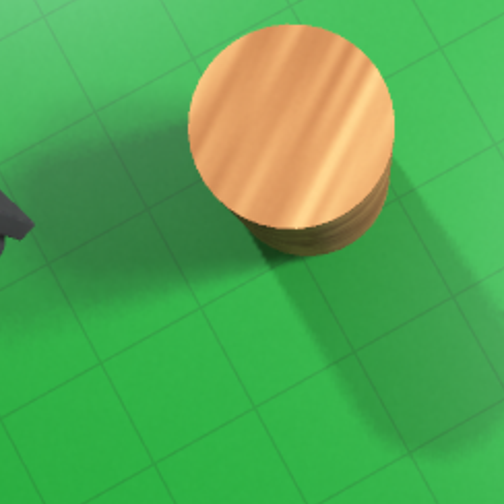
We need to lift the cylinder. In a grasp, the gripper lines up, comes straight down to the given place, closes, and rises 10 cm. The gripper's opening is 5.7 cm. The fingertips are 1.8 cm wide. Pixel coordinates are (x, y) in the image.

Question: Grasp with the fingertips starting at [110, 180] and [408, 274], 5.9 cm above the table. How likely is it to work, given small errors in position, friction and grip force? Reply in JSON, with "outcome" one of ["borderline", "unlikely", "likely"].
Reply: {"outcome": "borderline"}
